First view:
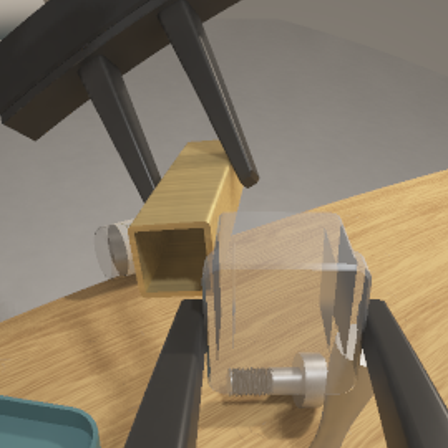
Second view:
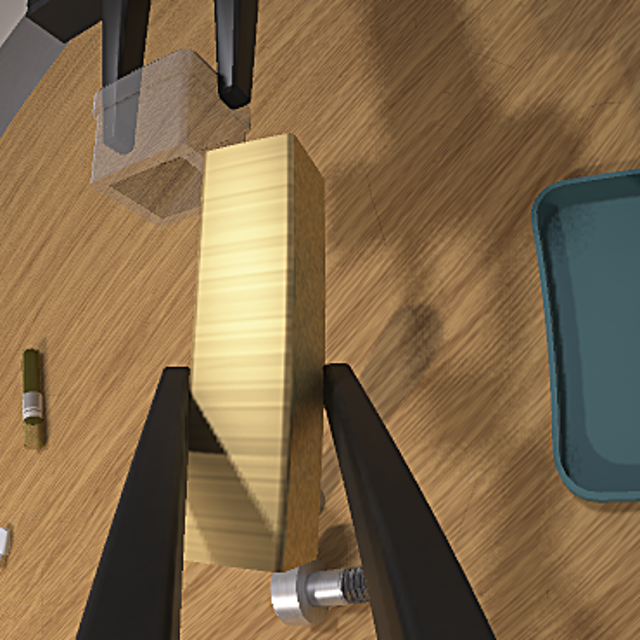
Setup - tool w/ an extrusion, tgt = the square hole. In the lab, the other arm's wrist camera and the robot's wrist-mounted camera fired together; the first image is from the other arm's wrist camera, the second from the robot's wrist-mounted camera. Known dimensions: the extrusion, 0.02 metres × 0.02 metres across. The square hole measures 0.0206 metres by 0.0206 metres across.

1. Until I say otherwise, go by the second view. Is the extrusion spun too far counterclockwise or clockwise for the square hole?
Clockwise
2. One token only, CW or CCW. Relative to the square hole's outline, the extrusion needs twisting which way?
CCW
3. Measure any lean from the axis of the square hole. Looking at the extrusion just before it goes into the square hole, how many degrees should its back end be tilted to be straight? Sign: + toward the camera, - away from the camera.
+2°
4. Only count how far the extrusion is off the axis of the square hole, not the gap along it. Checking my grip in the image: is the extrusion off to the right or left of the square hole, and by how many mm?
Right, 21.2 mm
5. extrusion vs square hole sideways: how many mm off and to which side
21.2 mm, right
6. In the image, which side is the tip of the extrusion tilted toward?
Right
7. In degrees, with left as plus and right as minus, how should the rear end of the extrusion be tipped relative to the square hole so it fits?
-3°
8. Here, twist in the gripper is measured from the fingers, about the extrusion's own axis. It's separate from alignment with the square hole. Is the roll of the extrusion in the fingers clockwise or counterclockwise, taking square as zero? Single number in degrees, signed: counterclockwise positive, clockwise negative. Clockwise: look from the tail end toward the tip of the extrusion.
27
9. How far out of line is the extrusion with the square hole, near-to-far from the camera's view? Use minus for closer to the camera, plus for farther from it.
-13.5 mm
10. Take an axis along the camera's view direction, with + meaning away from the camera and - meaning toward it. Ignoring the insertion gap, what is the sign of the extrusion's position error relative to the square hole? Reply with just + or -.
-
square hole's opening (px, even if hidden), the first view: (278, 266)
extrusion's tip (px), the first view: (173, 261)
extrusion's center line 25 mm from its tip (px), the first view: (190, 221)
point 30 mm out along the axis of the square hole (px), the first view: (273, 217)
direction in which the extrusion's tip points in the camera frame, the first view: [-0.07, 0.59, -0.80]
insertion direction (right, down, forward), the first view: [0.00, 0.60, -0.80]
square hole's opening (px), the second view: (170, 190)
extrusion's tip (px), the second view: (265, 166)
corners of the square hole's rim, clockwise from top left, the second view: (108, 185), (181, 156), (230, 196), (162, 218)
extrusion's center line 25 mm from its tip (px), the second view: (263, 274)
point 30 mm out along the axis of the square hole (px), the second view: (167, 308)
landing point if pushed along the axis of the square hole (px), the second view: (265, 157)
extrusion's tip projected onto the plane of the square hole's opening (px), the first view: (172, 266)
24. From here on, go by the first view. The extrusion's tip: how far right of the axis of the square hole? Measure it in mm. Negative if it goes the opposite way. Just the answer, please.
-25.0
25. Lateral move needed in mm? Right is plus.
25.0 mm
